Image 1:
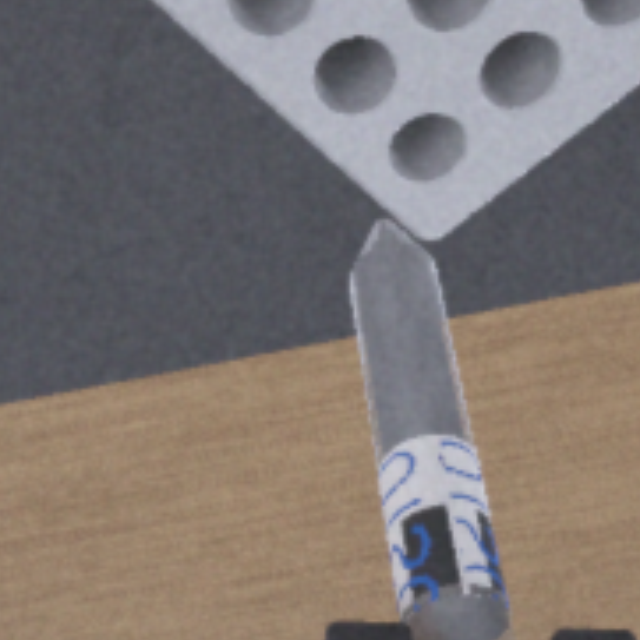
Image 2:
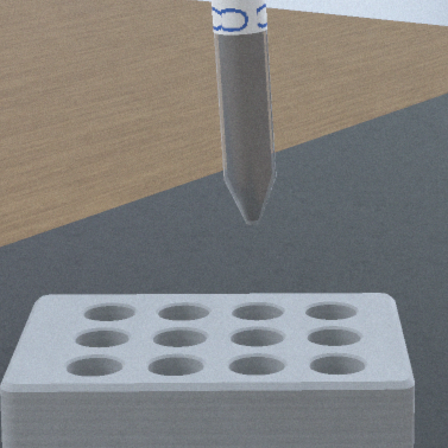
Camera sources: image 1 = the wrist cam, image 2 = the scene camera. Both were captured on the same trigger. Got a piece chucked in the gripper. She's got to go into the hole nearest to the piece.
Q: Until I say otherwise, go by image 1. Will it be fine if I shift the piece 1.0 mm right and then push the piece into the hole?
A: Not yet. Swing the piece's back end 3° away from the camera, pivoting on its tip. Then make that move, and slide it straight in.
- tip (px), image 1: (383, 228)
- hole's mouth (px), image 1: (355, 78)
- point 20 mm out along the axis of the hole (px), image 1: (375, 163)
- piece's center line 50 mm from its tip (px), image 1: (435, 510)
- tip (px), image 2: (253, 223)
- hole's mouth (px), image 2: (256, 364)
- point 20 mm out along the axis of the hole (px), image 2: (256, 280)
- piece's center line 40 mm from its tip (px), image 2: (241, 47)
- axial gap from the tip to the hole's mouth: 33.8 mm
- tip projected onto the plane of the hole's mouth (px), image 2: (253, 365)
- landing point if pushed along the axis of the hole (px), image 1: (348, 78)
